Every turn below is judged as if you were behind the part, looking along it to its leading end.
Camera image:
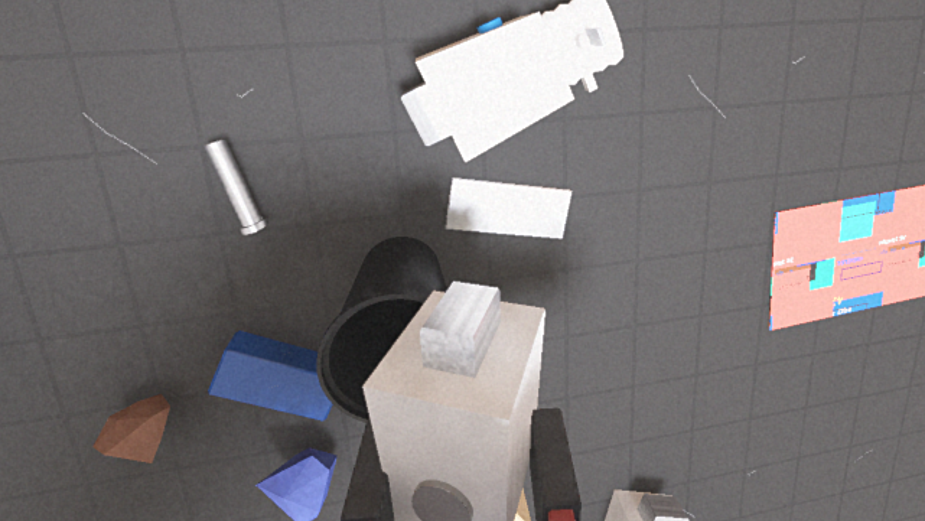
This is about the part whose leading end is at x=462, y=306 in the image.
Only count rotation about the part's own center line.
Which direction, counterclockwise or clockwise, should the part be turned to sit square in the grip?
clockwise
